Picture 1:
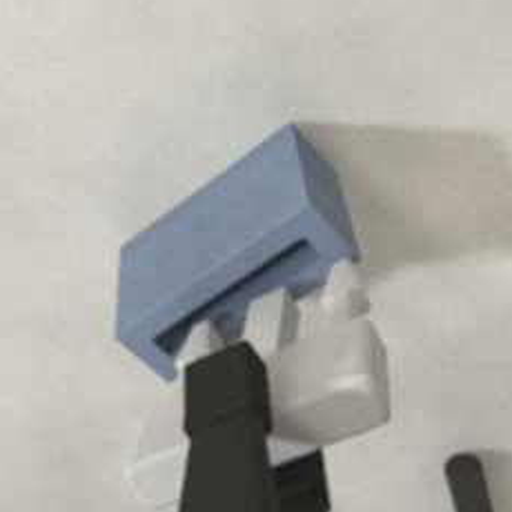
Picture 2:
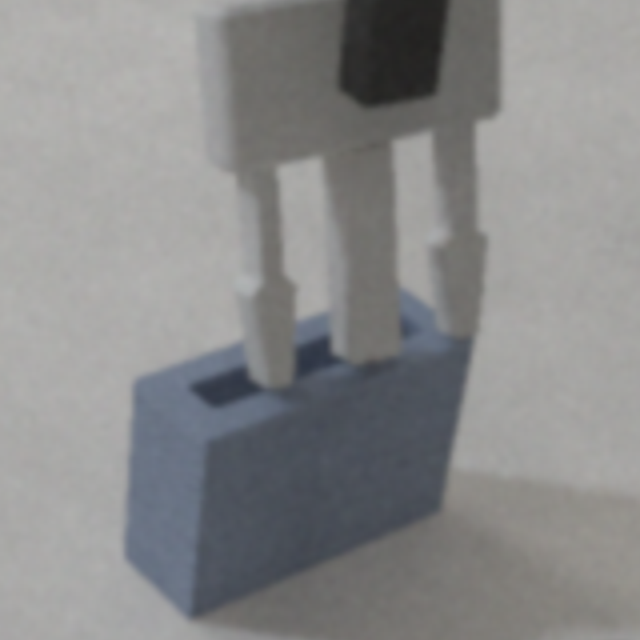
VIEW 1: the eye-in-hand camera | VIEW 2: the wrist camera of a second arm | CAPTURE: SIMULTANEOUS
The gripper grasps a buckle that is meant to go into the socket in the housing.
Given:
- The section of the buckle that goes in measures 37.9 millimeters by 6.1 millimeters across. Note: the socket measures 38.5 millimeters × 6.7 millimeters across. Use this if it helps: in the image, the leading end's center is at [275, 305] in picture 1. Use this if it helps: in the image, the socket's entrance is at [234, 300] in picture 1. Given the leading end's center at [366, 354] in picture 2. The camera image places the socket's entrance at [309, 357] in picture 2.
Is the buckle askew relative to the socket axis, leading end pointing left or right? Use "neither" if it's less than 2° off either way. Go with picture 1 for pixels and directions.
right
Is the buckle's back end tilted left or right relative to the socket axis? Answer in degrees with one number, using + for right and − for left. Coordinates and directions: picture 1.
-8
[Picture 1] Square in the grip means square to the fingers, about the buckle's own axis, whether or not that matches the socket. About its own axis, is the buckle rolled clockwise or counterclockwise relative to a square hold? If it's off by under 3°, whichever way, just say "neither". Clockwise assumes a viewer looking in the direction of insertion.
neither
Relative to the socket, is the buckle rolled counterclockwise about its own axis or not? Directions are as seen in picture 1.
no
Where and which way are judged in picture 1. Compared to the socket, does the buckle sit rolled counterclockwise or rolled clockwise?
clockwise
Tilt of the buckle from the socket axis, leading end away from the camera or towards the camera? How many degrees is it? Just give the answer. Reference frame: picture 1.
away, 15°
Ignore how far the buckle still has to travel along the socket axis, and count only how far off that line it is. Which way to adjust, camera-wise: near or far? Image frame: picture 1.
Near.
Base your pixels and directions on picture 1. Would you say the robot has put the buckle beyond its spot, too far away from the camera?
Yes
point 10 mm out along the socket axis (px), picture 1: [237, 333]
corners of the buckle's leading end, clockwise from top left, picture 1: [192, 326], [348, 257], [363, 283], [207, 351]
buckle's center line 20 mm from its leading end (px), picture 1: [267, 353]
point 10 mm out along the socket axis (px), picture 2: [317, 296]
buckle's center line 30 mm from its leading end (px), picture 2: [356, 138]
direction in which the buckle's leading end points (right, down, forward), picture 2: [0.10, 0.88, 0.47]
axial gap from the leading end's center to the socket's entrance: 1.5 mm
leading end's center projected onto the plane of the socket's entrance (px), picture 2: [365, 364]
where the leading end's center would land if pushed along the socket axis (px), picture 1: [274, 300]
